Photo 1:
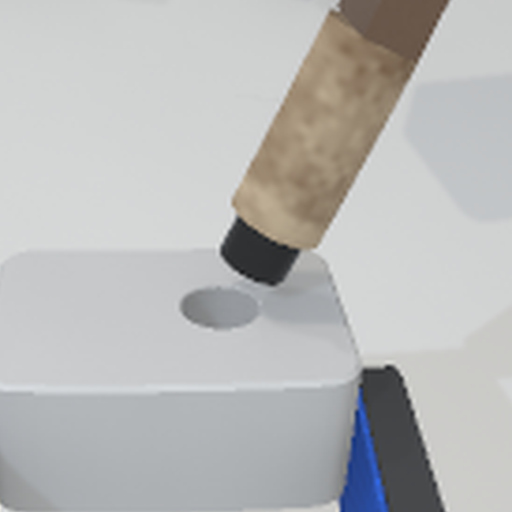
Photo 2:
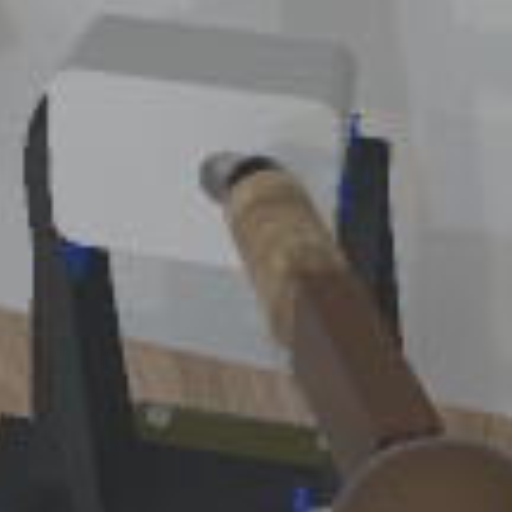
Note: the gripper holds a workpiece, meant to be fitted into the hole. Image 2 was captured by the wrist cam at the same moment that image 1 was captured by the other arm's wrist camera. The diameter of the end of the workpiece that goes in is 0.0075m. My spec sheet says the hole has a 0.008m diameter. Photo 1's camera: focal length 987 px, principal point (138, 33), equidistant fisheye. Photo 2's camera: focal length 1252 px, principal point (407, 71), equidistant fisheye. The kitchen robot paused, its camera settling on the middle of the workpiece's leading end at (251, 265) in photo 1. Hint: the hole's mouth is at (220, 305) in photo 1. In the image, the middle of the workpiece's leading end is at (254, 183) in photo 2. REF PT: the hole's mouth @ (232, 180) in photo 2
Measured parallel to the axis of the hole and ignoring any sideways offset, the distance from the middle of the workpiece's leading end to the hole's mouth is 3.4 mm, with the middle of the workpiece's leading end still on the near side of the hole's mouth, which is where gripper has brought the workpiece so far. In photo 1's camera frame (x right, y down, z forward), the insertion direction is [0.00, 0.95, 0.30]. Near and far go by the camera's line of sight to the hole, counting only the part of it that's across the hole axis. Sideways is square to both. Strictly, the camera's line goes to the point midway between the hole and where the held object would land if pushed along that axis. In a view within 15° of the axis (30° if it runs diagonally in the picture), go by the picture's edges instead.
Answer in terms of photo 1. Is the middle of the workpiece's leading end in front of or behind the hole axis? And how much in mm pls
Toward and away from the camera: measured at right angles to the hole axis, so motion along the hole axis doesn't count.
2.7 mm behind
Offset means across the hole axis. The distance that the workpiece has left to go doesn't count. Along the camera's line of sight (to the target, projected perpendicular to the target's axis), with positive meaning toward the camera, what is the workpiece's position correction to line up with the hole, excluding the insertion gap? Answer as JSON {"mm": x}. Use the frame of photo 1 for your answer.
{"mm": 2.7}
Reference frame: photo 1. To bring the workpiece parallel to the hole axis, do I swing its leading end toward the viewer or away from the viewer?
Away
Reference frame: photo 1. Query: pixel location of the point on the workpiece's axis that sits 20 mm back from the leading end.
(343, 94)
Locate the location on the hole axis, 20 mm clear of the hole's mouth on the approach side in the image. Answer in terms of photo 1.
(226, 123)
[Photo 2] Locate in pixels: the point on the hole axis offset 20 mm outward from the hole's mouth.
(195, 279)
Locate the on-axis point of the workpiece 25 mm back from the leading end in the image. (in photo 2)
(316, 308)
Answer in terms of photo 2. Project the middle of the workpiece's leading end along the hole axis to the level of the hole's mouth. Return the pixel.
(259, 168)
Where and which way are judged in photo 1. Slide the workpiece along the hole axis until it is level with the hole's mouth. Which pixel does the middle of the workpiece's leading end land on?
(250, 292)
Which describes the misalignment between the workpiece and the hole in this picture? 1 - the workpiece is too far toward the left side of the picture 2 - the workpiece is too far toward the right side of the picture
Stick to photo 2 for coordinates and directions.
2
